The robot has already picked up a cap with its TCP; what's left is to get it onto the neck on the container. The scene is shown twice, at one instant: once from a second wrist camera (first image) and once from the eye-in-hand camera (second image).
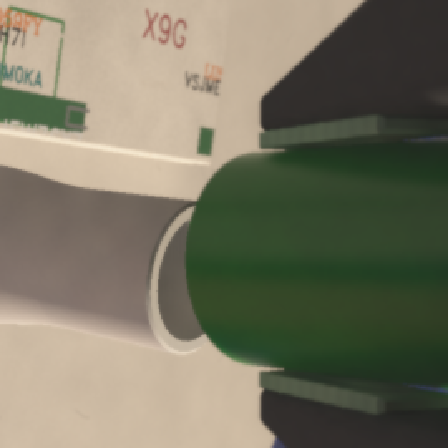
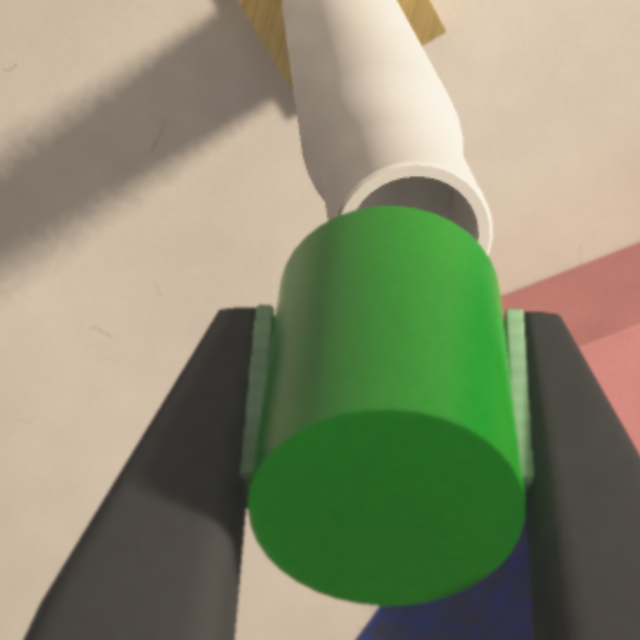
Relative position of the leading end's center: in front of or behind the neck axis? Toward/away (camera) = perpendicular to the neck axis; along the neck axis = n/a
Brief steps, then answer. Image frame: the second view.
The second view: leading end at (389, 299), neck at (413, 239)
The first view: leading end at (257, 258), neck at (195, 278)
Let g be the gap along the axis, d the offset away from the second view's camera, and s the offset to the right in the second view
s ≈ -4.3 mm
In the second view it looks 5.2 mm out along the axis: 0.42 g + 0.91 d + 0.04 s = 5.2
In the first view it looks 6.1 mm out along the axis: 0.84 g - 0.5 d + 0.21 s = 6.1
Solving: g = 9.3 mm, d = 1.6 mm
Final answer: Behind
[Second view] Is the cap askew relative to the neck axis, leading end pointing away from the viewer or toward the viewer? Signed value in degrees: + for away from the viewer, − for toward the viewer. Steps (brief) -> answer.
If it were straight, the cap would be seen about 27° from end-on
It's seen about 35° from end-on
Its rear end leans 35 - 27 = 8° away from the viewer, so its leading end points toward the viewer
Final answer: -8
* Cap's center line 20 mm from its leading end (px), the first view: (430, 262)
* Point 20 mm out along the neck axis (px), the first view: (360, 307)
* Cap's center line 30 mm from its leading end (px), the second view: (386, 506)
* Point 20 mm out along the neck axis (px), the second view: (440, 321)
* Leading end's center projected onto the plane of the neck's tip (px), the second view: (380, 262)
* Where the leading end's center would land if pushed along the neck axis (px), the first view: (184, 247)
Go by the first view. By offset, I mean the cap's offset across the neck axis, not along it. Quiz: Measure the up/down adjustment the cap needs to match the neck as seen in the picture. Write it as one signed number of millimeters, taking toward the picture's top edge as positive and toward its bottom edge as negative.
-3.4 mm
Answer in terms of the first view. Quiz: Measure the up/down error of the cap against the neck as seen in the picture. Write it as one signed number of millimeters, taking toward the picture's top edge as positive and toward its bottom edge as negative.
+3.4 mm
